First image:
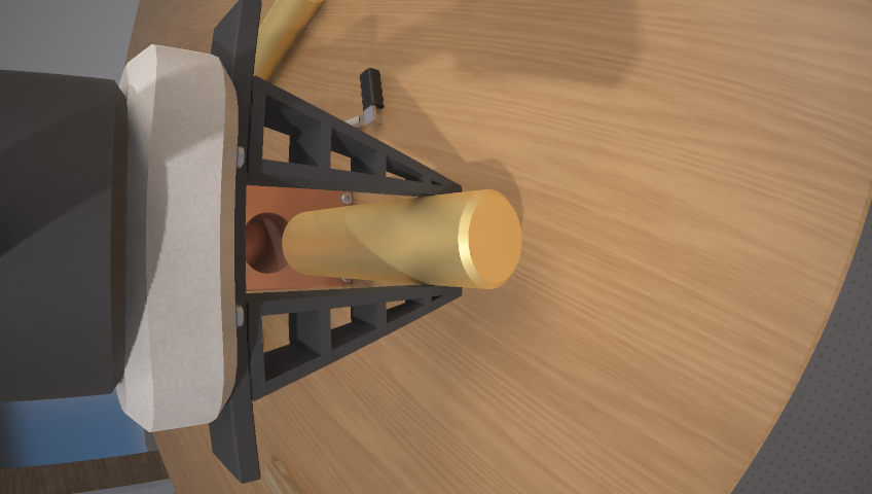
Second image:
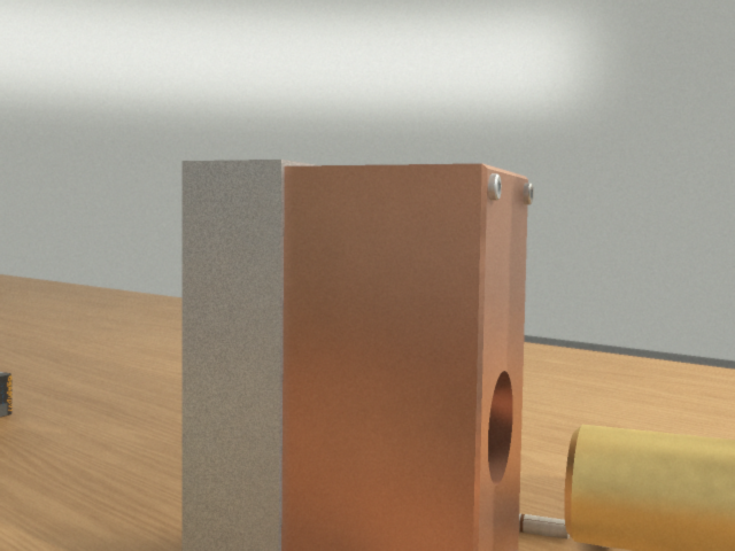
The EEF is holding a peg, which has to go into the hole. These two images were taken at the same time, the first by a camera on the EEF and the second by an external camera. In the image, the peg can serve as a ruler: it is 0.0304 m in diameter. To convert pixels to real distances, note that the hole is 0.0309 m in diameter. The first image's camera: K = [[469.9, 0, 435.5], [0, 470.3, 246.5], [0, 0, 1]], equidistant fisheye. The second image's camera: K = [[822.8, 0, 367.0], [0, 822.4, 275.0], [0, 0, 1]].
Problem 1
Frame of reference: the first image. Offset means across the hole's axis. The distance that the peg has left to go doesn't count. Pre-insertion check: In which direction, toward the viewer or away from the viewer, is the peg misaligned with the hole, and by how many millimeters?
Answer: Away from the viewer, 12 mm
